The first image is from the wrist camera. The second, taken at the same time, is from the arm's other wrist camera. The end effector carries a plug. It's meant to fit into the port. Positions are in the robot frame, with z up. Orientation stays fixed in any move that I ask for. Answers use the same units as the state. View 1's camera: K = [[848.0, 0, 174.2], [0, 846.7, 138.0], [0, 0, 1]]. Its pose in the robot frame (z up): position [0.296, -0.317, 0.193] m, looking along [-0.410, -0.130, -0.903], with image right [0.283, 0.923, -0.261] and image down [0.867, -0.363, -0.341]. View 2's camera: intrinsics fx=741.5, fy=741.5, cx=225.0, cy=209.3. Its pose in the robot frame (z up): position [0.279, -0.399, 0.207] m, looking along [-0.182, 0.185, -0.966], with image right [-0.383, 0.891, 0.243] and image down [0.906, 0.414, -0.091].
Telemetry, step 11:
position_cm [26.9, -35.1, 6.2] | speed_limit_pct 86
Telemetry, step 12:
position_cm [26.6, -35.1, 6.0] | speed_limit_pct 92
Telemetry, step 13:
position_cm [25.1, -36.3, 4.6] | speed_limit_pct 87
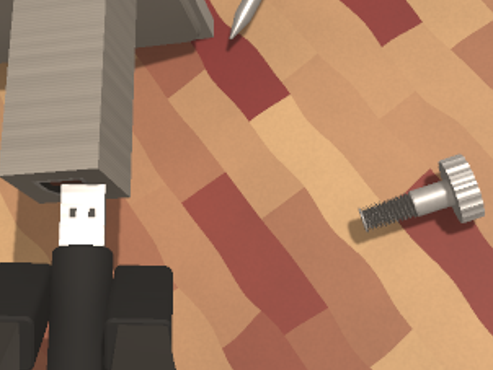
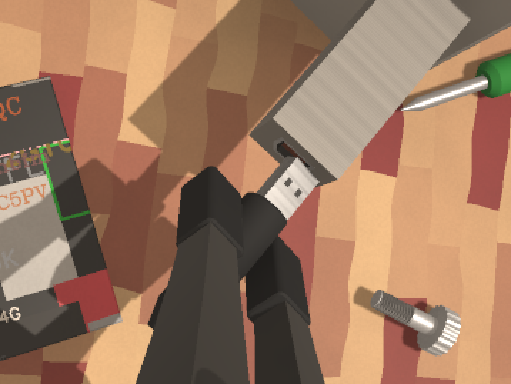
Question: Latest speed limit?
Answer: 87%

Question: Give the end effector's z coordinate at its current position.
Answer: 4.6

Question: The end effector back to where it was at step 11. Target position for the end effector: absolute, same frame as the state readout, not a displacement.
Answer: [26.9, -35.1, 6.2]

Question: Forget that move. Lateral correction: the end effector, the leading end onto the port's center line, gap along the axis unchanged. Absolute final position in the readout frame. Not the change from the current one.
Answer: [25.0, -36.6, 4.7]
